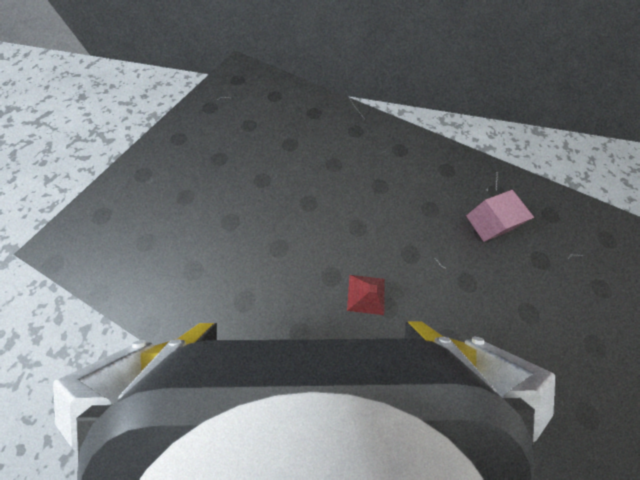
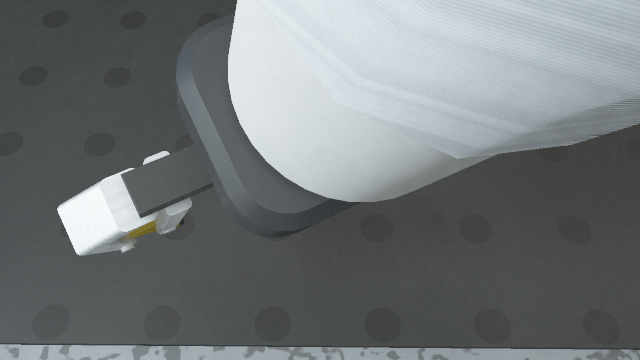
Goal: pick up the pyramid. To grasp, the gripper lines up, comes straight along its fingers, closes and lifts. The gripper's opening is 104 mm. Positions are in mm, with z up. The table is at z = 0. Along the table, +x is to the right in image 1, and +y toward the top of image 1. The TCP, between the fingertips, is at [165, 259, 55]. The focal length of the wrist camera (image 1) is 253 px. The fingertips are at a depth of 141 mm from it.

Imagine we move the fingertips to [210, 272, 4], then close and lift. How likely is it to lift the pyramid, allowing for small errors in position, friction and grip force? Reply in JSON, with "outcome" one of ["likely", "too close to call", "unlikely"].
{"outcome": "unlikely"}
